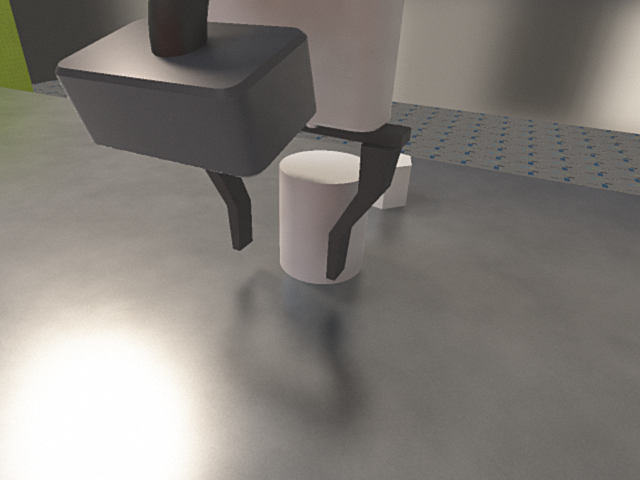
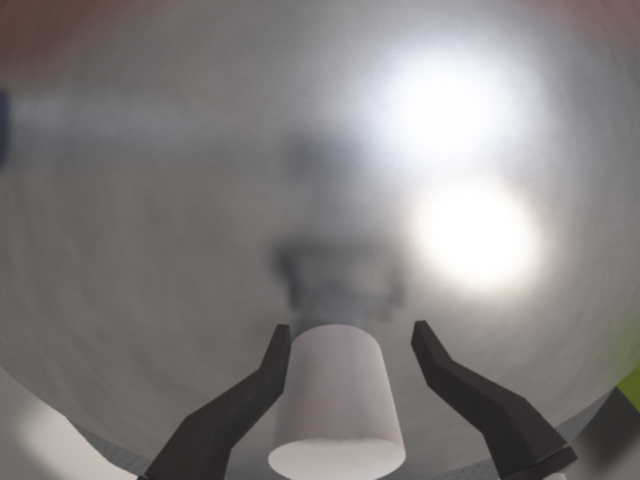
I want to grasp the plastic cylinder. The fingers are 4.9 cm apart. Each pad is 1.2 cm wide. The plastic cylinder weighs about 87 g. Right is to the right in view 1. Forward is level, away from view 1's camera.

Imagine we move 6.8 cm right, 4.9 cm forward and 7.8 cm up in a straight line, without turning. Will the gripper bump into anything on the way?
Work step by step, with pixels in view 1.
Path of the gripper's tip: (287, 258) to (424, 86)
Height above the table: 1.4 cm to 9.2 cm
After 2.5 cm, a finger hits the plastic cylinder at (282, 204).
Answer: Yes
